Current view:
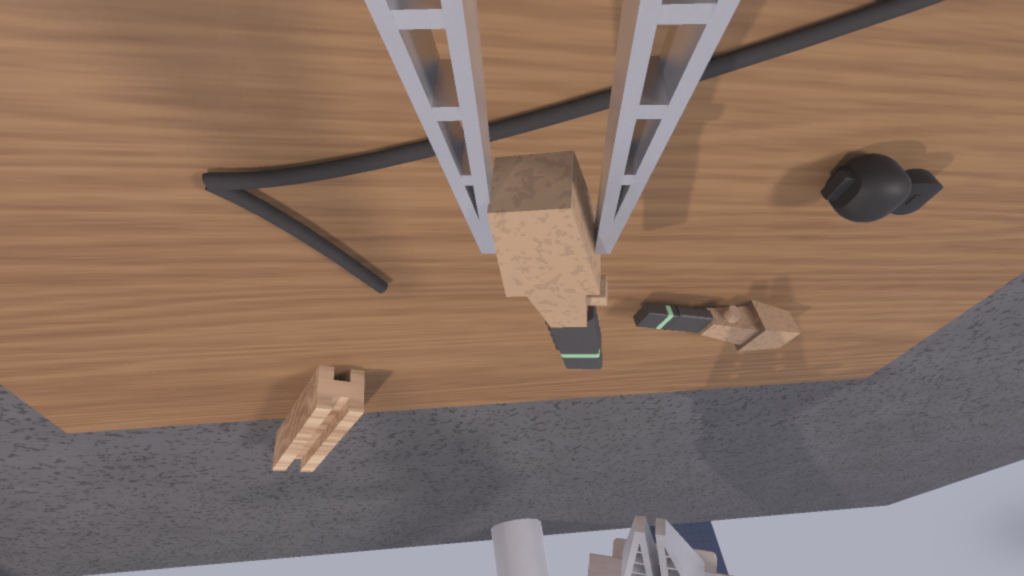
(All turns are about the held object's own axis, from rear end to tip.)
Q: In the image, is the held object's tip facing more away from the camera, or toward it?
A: Away
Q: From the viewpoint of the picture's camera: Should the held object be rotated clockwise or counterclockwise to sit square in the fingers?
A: Counterclockwise
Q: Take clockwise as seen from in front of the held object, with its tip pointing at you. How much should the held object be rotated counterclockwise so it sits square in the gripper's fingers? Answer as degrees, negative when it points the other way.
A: -3
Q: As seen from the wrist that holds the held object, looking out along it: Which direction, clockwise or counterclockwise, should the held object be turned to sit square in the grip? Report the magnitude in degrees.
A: 3° counterclockwise
